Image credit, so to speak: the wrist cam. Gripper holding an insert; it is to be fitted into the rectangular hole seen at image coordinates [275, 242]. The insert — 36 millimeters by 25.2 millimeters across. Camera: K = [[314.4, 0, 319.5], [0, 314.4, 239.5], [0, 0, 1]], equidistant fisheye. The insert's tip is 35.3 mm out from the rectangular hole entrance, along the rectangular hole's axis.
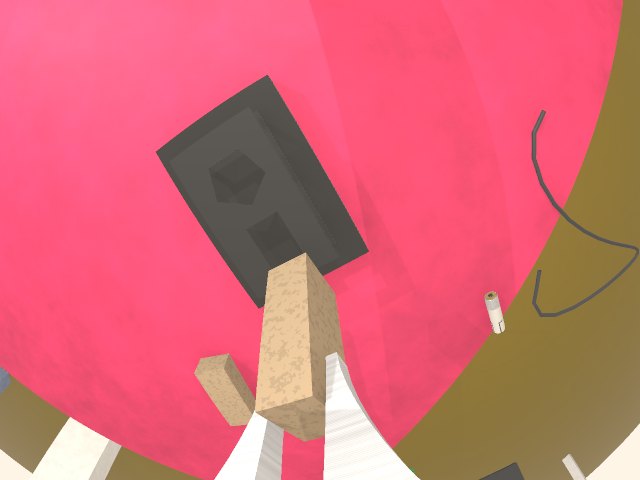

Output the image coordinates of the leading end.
[302, 282]
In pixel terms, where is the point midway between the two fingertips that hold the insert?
[305, 372]
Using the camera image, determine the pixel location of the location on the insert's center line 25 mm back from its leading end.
[303, 312]
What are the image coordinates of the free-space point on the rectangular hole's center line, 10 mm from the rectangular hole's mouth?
[273, 247]
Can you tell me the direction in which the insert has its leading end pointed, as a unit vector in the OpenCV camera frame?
[-0.06, -0.52, 0.85]
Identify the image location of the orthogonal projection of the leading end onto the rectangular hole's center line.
[268, 262]
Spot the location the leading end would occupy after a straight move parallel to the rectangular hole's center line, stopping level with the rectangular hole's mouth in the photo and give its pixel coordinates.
[304, 260]
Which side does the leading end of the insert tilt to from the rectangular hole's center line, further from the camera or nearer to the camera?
Nearer
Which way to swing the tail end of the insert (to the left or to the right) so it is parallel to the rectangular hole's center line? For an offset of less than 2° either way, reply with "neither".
Left
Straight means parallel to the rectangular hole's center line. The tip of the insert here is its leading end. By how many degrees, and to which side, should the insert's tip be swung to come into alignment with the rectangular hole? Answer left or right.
5 degrees, right
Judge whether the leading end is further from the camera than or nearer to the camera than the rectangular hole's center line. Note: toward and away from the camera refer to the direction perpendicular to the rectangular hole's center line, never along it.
Further
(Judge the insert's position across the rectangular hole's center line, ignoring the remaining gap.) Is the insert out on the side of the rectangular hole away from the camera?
Yes
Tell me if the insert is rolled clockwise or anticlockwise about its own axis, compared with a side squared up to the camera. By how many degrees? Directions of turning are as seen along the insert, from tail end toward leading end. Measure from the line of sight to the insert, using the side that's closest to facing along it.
30° anticlockwise
